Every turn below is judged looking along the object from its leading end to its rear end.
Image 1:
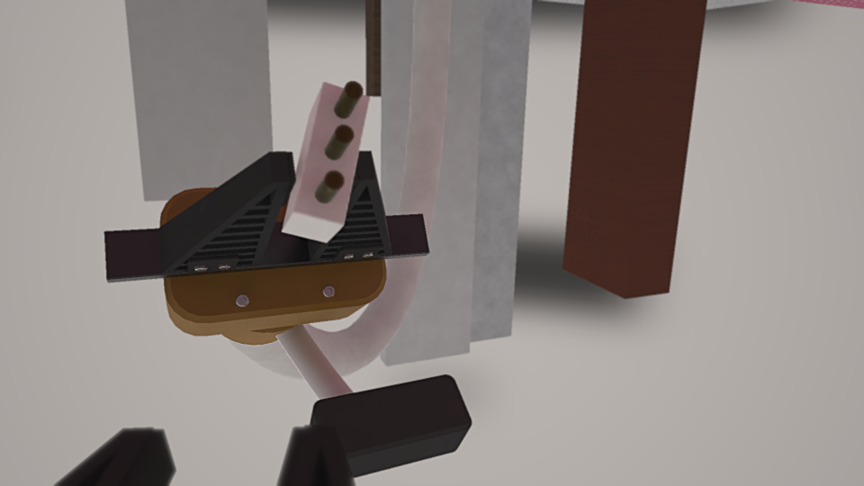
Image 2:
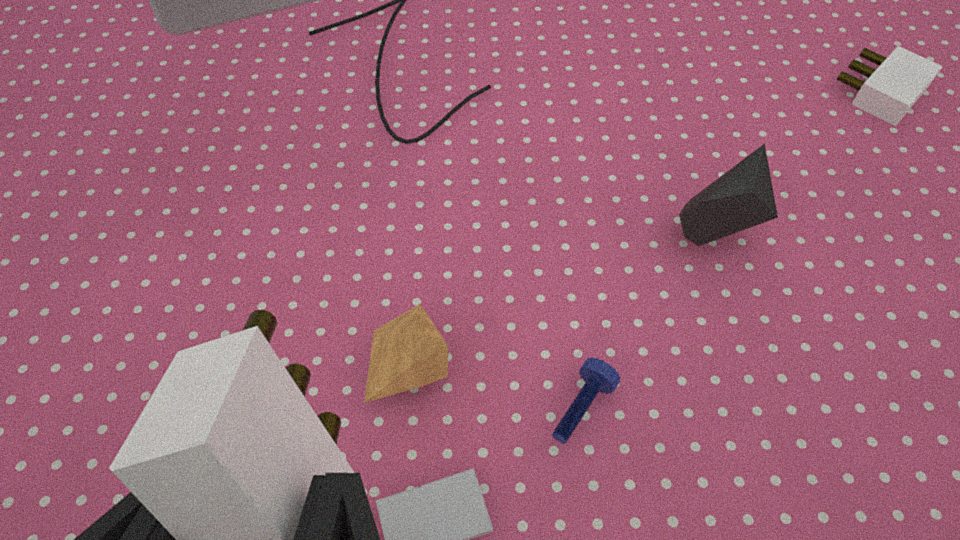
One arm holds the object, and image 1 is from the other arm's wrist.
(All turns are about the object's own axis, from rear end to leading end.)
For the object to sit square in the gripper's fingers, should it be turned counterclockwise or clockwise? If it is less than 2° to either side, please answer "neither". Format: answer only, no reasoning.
counterclockwise
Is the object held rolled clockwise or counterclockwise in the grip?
clockwise
